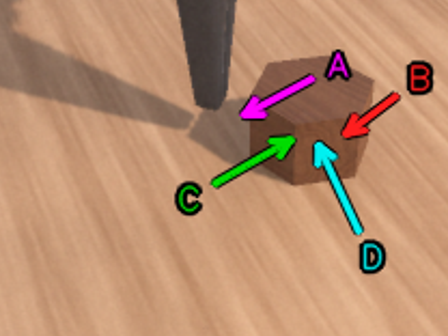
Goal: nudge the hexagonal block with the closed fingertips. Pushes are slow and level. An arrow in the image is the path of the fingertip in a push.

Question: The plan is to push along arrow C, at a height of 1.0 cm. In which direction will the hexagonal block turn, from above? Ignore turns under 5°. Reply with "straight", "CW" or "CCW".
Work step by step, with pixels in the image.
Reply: The push goes from (215, 183) to (290, 140).
In the image, it goes mostly right.
The center of mass is at (311, 119). Projected to the push's height, it's at (310, 127).
The push's line passes through the center of mass.
Pushing right, through the center of mass, slides it with almost no turn.
Answer: straight
